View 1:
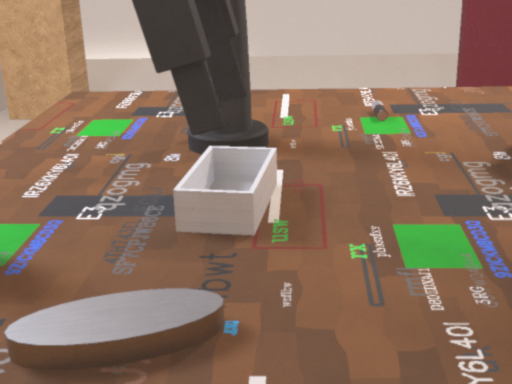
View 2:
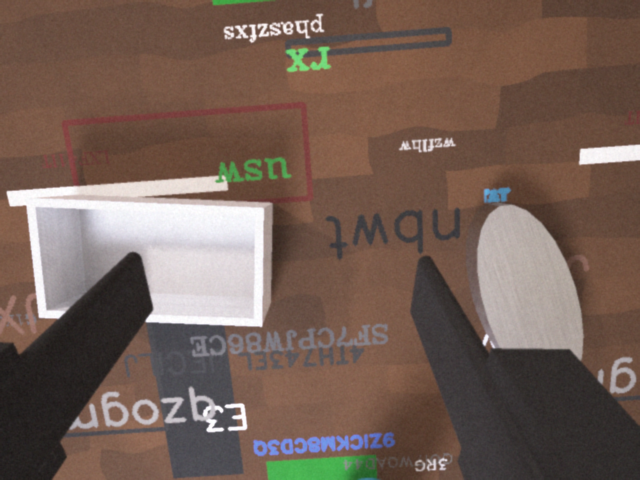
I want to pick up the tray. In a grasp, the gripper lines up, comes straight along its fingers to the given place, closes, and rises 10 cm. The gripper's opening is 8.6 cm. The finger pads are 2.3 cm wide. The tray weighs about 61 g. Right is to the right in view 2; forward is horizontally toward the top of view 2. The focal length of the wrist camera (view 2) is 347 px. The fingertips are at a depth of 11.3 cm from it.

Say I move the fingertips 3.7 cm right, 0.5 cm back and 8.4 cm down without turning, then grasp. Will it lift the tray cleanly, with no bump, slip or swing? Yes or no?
No

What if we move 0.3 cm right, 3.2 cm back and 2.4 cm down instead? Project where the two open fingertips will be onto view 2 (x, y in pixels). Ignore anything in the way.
(190, 338) and (400, 341)

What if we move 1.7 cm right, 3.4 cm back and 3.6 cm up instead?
(160, 460) and (513, 464)

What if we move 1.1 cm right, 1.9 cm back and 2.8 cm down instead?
(212, 306) and (419, 308)

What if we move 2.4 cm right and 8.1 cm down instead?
(262, 237) and (416, 239)

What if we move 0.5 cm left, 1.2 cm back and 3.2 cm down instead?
(177, 285) and (380, 288)

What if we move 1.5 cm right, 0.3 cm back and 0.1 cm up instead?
(194, 291) and (458, 294)

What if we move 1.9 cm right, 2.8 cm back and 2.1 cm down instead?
(229, 333) and (443, 336)
